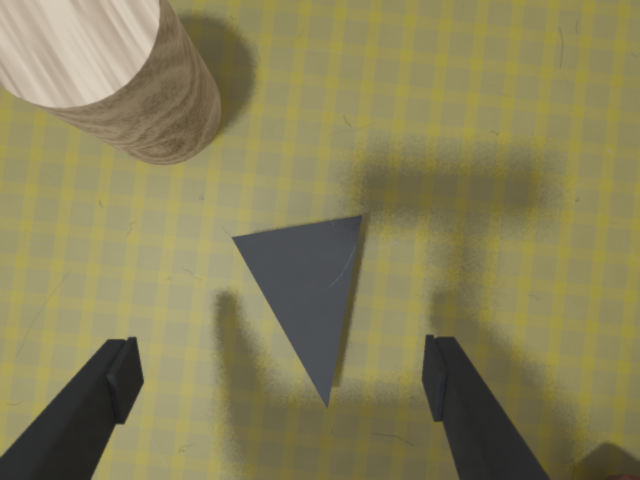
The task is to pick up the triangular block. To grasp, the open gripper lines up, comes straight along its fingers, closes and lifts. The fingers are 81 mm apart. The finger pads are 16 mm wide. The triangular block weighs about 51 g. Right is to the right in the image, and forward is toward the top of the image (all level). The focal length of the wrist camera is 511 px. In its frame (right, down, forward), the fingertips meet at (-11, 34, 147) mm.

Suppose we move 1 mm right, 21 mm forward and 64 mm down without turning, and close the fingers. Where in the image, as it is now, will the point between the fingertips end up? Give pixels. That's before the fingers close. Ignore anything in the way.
(296, 275)

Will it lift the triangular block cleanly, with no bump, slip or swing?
Yes

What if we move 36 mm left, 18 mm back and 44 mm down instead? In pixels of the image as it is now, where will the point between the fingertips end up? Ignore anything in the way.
(191, 384)

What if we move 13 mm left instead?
(235, 358)

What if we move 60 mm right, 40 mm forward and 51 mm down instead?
(445, 228)

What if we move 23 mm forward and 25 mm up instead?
(275, 283)

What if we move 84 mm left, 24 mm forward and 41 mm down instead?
(61, 269)

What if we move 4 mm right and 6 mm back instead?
(296, 379)

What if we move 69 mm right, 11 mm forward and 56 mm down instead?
(464, 302)
